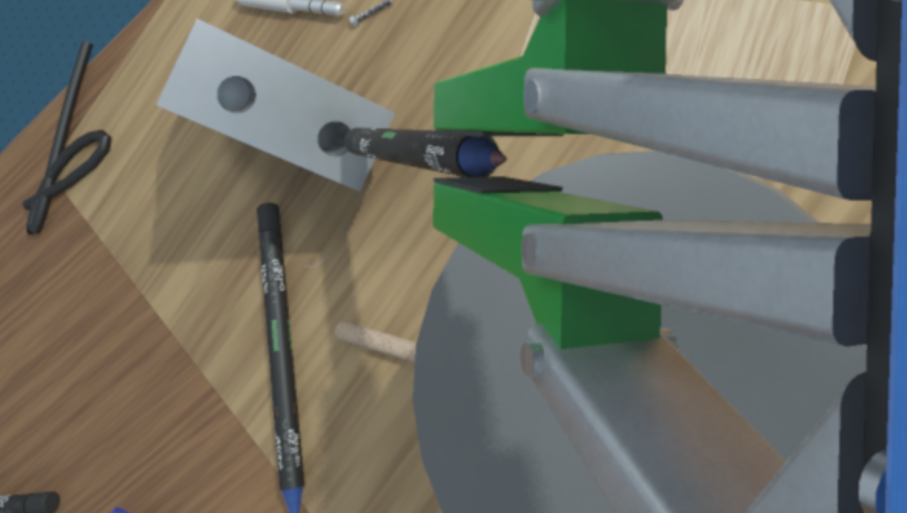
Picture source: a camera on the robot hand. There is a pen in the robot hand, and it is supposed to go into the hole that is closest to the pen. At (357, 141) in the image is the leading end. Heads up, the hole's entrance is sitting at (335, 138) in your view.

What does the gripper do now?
Swing the pen's rear end 3 degrees down in the image, pivoting on its leading end. Shift the pen 6 mm left. Then guide it straight in.
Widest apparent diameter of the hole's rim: 36 px
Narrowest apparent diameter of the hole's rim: 35 px
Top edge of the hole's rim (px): (335, 120)
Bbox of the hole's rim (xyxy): [317, 120, 353, 156]
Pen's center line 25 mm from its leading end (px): (374, 143)
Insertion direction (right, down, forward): [-0.35, -0.10, 0.93]

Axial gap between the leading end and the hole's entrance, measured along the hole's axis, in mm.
Can't tell exactly from nearly end-on: roughly 0 to 27 mm. A look from the side would help.
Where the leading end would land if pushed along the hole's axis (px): (353, 139)
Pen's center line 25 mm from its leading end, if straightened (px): (374, 147)
